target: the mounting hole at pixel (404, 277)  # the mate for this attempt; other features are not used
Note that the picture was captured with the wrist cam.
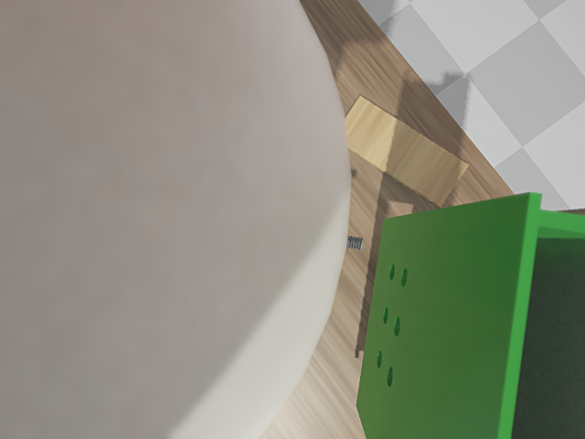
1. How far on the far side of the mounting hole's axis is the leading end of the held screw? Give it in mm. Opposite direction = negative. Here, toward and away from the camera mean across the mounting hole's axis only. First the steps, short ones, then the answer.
Leading end at (361, 244), mounting hole at (404, 277)
Gap along the axis ≈ 14.4 mm
Pushed straight in, it lands at (401, 250)
Its miss has a component of 6.5 px to the far side
Scale that way ≈ 0.86 px/mm
Offset = 6.5 / 0.86 = 7.6 mm
Final answer: +7.6

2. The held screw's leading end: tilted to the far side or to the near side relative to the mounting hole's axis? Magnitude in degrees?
0°
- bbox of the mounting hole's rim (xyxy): [400, 267, 407, 287]
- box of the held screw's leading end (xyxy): [360, 237, 363, 250]
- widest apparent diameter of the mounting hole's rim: 19 px
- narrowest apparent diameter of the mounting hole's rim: 6 px
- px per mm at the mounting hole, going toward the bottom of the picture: 3.0
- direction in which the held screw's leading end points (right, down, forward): [0.99, 0.15, -0.04]
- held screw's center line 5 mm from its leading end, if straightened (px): (348, 241)
